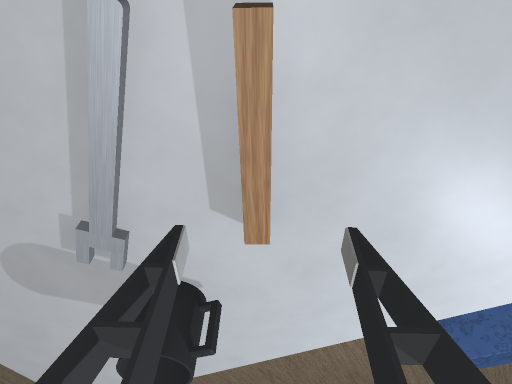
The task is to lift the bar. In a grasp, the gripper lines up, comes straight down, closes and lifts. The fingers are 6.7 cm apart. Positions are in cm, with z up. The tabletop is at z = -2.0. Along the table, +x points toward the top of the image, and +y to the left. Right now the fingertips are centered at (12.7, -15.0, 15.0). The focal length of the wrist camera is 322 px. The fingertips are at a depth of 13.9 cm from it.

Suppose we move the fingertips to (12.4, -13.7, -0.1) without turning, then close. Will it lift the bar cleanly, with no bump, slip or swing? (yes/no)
yes
